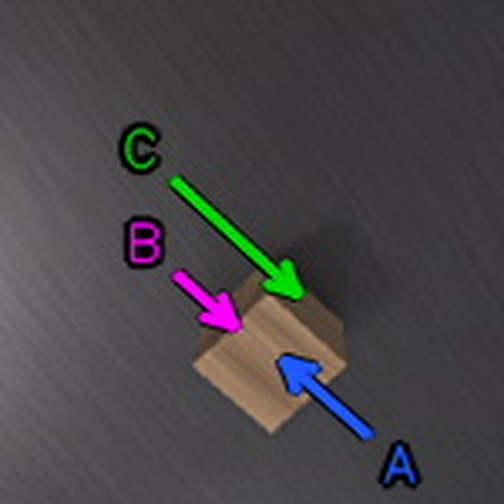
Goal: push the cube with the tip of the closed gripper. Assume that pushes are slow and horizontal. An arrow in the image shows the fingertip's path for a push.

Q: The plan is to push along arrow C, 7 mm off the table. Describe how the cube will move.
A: It slides, and turns clockwise by about 45° (seen from above).
